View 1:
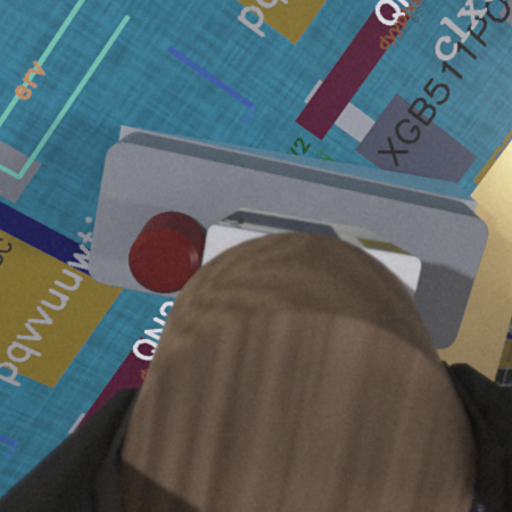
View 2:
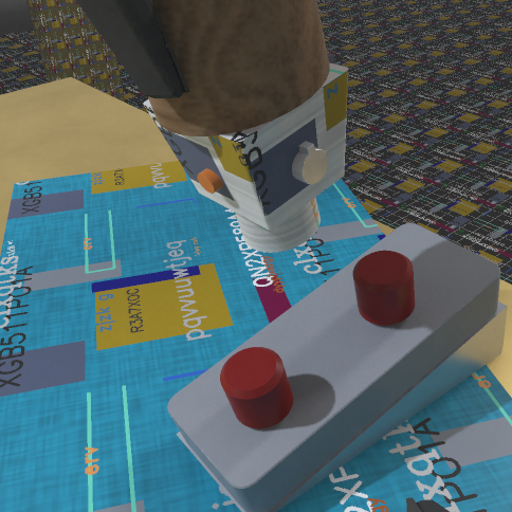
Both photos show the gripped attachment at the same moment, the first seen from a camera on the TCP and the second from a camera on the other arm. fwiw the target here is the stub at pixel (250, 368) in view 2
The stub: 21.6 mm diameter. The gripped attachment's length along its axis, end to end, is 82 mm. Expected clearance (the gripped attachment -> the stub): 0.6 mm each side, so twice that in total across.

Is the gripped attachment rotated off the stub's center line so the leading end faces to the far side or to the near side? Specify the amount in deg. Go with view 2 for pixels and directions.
Near side, 1°
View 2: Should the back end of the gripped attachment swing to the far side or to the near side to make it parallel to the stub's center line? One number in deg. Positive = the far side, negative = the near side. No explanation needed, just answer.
-1
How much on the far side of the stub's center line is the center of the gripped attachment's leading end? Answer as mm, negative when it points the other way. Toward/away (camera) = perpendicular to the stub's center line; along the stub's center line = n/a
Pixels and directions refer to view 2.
31.2
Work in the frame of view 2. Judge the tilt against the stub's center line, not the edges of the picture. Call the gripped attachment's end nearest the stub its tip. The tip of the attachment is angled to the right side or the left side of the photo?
It is angled to the right side.
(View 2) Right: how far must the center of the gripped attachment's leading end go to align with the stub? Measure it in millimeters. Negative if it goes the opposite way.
-24.0
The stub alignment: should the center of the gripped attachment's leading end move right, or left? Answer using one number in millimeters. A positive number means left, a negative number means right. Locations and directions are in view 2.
24.0
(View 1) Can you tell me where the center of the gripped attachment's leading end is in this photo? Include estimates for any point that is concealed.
(289, 268)
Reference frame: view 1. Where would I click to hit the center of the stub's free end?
(162, 263)
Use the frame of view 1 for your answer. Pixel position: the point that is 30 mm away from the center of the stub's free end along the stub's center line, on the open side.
(142, 306)
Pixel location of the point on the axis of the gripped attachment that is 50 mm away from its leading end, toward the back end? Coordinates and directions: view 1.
(293, 361)
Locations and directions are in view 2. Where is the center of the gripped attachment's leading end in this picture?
(281, 226)
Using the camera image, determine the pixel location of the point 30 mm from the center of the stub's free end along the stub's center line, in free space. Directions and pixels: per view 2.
(225, 306)
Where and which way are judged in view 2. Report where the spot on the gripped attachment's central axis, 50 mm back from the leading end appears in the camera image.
(239, 84)
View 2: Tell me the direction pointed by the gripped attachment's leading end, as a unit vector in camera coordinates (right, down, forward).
[0.24, 0.67, 0.70]
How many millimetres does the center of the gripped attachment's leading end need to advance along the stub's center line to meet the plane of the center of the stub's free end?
27.5 mm
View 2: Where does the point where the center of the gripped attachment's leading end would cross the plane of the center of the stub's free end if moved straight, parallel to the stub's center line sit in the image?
(296, 285)
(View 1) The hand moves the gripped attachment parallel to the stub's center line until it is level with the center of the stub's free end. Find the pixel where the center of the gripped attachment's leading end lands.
(287, 233)
